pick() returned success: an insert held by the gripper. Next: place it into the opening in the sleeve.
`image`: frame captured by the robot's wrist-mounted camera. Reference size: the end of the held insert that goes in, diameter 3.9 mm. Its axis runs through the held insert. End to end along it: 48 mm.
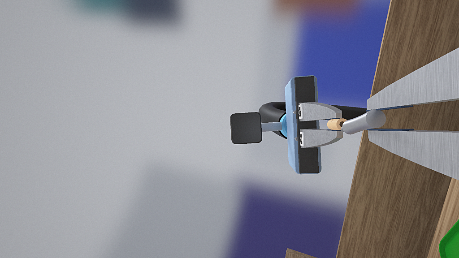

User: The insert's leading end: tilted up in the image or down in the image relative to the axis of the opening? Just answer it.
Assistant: down
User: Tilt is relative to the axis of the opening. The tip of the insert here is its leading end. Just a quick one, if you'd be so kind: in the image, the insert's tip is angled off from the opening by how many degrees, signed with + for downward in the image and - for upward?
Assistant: +7°
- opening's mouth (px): (342, 124)
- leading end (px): (343, 129)
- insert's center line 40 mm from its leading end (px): (368, 120)
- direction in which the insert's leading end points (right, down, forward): [0.13, 0.11, 0.99]
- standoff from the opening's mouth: 7.1 mm
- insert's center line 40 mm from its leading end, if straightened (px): (370, 130)
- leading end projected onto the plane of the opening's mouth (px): (340, 129)
